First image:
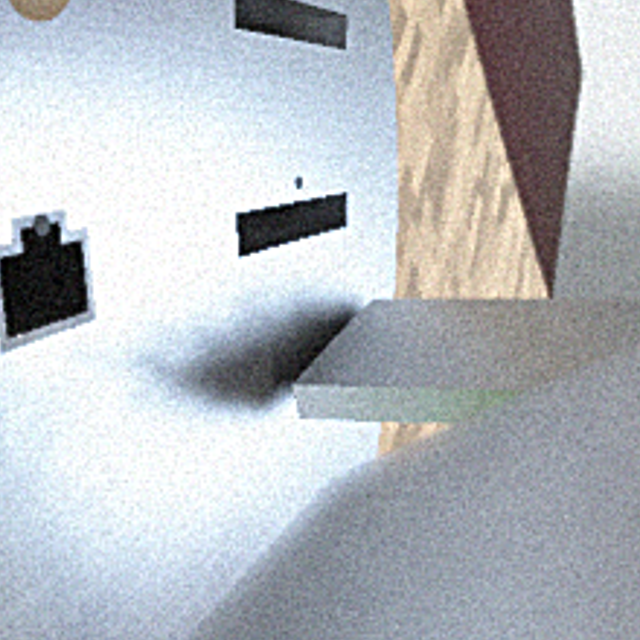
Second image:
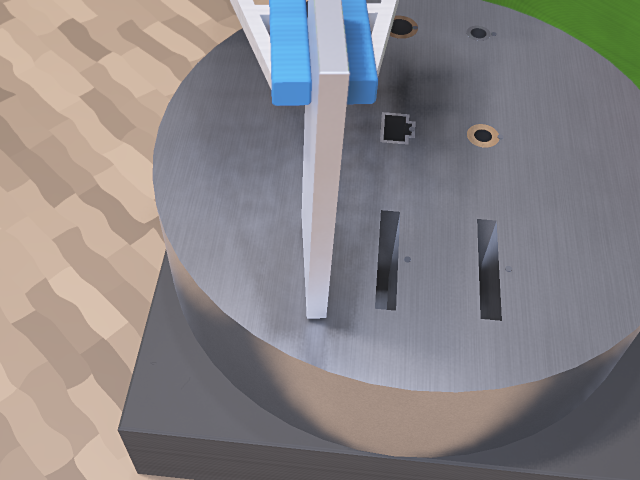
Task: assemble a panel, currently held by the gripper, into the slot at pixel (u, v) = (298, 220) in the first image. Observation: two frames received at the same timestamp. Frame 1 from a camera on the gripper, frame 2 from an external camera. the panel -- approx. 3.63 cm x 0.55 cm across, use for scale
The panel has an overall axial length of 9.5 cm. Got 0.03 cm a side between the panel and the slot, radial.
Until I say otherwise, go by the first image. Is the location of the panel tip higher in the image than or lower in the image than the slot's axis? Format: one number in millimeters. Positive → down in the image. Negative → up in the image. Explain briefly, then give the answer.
Tip at [337, 352], slot at [298, 220]
Gap along the axis ≈ 2.2 mm
Pushed straight in, it lands at [325, 351]
Its miss has a component of 130.4 px down in the image
Scale that way ≈ 6.34 px/mm
Offset = 130.4 / 6.34 = 20.6 mm
Answer: 20.6

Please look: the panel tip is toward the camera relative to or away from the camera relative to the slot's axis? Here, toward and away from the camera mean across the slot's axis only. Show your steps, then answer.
The first image: tip at [337, 352], slot at [298, 220]
The second image: tip at [313, 264], slot at [388, 258]
Let g be the gap along the axis, d the offset away from the first image's camera, and s the offset downward in the first image
s ≈ 20.6 mm
In the first image it looks 6.1 mm out along the axis: 0.88 g + 0.47 d - 0.04 s = 6.1
In the second image it looks -5.7 mm out along the axis: 0.59 g - 0.8 d + 0.08 s = -5.7
Solving: g = 2.1 mm, d = 10.8 mm
Answer: away

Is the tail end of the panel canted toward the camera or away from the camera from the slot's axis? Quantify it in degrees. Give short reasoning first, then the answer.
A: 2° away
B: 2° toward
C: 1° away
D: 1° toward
If it were straight, the panel would be seen about 65° from end-on
It's seen about 67° from end-on
Its tail end leans 67 - 65 = 2° away from the camera, so its tip points toward the camera
Answer: A

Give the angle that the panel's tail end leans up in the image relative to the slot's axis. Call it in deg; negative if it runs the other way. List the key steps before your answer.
Tip at [337, 352]
30 mm back along its center line: [514, 354]
If it were straight, that would be at [513, 359]
The difference has a component of 4.6 px up in the image
At about 6.4 px/mm, that's 4.6 / 6.4 = 0.7 mm
Its tail end leans asin(0.7 / 30) = 1° that way, so its tip points down in the image
Answer: 1

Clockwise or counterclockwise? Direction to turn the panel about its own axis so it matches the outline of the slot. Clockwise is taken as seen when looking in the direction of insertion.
clockwise

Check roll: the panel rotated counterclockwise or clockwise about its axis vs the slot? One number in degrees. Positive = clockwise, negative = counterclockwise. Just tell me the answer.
-9
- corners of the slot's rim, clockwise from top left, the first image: [235, 212], [347, 191], [348, 227], [237, 258]
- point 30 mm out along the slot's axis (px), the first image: [484, 220]
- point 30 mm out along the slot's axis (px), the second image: [399, 194]
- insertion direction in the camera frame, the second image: [-0.02, 0.60, 0.80]
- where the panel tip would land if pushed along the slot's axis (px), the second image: [313, 268]
